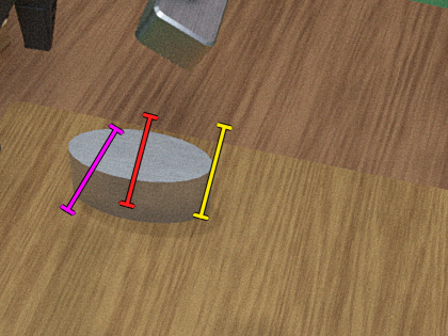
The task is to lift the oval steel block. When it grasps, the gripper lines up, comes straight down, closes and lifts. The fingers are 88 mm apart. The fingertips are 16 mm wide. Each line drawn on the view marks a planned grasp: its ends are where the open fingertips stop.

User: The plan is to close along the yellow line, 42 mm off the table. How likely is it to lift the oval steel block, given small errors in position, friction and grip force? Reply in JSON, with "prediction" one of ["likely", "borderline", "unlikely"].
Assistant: {"prediction": "unlikely"}
